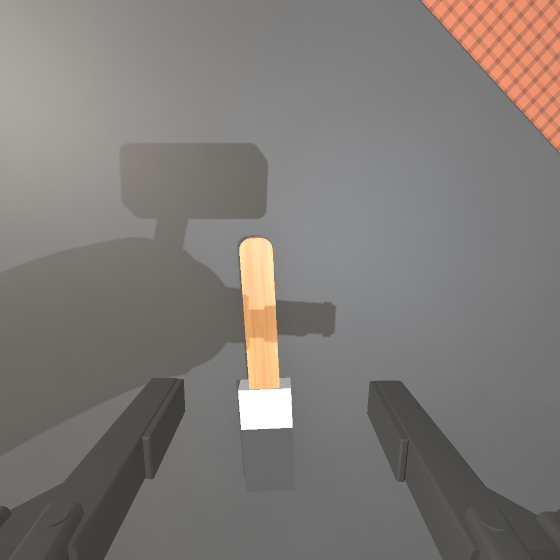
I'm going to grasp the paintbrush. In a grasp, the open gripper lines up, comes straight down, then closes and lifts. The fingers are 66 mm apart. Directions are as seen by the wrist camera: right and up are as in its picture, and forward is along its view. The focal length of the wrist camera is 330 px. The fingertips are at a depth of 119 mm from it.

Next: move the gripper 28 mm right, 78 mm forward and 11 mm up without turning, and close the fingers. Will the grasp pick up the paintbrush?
No
